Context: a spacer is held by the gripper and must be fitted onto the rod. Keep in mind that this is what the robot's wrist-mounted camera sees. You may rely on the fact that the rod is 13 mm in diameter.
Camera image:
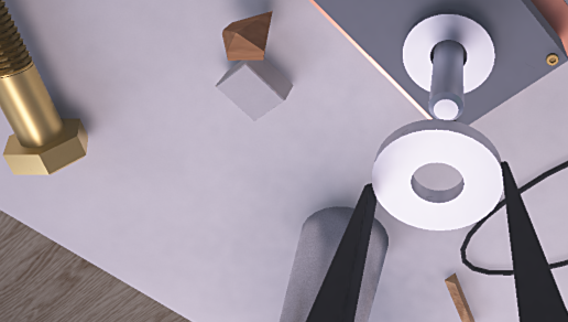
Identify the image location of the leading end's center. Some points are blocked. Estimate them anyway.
[438, 170]
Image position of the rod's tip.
[445, 109]
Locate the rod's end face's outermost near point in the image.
[446, 99]
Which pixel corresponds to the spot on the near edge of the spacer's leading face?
[441, 118]
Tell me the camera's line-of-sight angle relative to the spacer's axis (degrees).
41.0°
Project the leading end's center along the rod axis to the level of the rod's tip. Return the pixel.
[442, 113]
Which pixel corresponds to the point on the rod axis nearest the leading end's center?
[443, 167]
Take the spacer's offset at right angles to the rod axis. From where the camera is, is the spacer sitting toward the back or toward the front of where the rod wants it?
back
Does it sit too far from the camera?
Yes.
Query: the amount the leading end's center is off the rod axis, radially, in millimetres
2.1 mm
